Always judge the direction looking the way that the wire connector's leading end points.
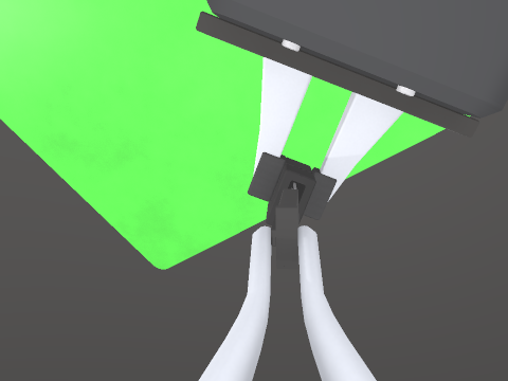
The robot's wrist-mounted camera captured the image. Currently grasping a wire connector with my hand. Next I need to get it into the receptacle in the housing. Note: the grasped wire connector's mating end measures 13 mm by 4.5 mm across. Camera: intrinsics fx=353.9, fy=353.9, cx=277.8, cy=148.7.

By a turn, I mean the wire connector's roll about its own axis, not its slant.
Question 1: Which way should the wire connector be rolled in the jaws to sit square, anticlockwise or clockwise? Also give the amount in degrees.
0°
